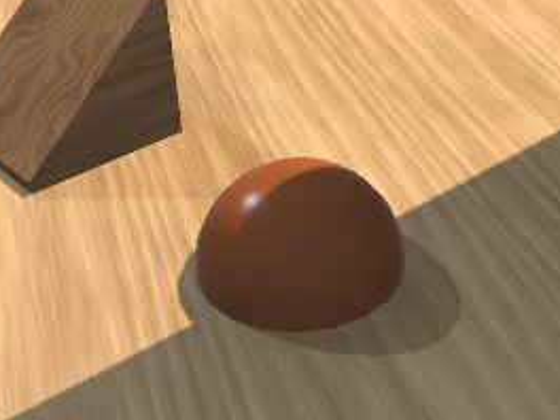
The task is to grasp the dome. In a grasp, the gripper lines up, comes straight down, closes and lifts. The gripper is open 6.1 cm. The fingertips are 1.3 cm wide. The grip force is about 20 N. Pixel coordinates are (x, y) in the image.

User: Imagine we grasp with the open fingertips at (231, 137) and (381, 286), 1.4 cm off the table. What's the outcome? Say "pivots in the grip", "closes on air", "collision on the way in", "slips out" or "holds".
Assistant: slips out
